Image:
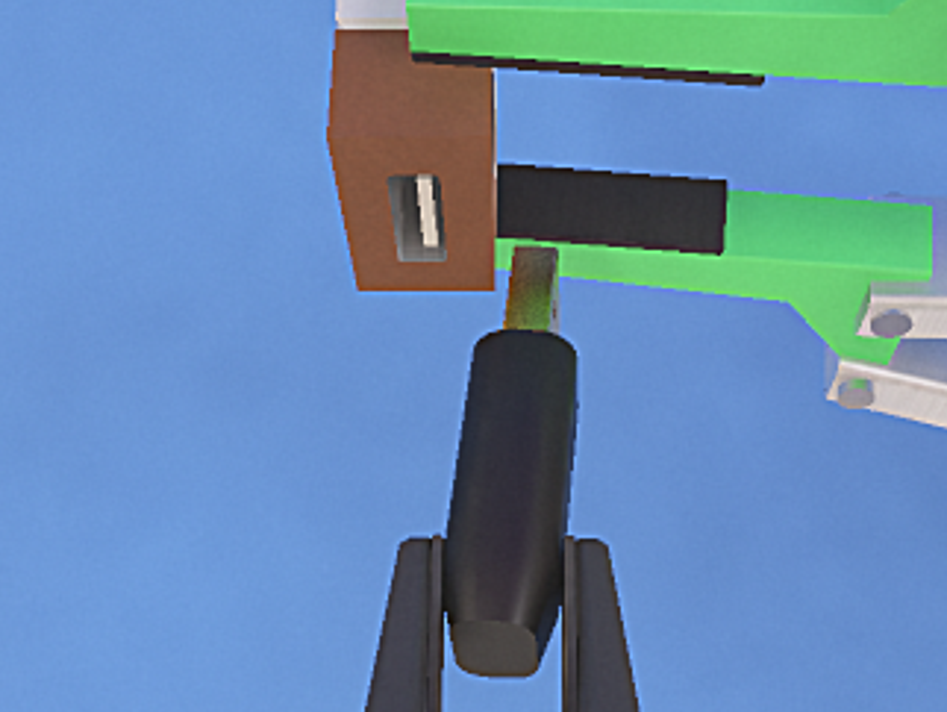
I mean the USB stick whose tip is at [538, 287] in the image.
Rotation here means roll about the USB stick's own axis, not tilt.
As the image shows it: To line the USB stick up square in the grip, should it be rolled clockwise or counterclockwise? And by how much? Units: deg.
Clockwise, 4 degrees
